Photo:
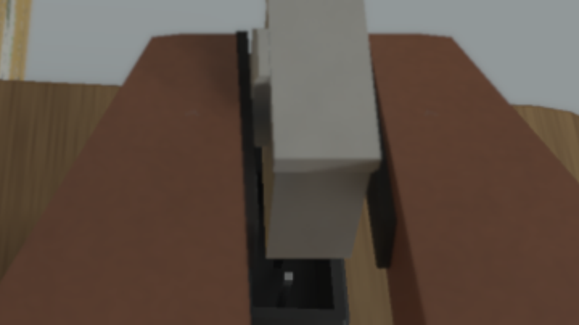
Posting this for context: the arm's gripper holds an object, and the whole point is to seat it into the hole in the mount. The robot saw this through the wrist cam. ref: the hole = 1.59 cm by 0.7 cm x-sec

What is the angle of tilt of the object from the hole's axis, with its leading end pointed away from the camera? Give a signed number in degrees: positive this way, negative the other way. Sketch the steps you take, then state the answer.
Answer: If it were straight, the object would be seen about 34° from end-on
It's seen about 28° from end-on
Its back end leans 34 - 28 = 6° closer to the camera, so its leading end points farther from the camera
=> 6
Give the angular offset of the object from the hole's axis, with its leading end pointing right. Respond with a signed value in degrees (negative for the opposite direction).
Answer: 3
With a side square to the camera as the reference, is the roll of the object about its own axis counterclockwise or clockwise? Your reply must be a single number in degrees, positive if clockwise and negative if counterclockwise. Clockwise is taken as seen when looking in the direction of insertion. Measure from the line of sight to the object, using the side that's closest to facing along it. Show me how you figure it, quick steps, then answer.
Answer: Across its leading end, its midline runs from (262, 171) to (343, 171)
Square to the camera, that would run from (263, 164) to (342, 177)
So it's rolled about 10° counterclockwise
=> -10
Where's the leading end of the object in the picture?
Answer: (302, 171)
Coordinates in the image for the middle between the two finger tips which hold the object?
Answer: (298, 52)
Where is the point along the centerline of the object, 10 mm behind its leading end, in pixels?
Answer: (311, 109)
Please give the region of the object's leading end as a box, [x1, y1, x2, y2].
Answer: [259, 90, 350, 259]
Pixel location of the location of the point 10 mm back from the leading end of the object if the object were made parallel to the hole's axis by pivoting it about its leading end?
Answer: (321, 100)
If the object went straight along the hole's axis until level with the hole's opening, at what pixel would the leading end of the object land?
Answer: (288, 224)
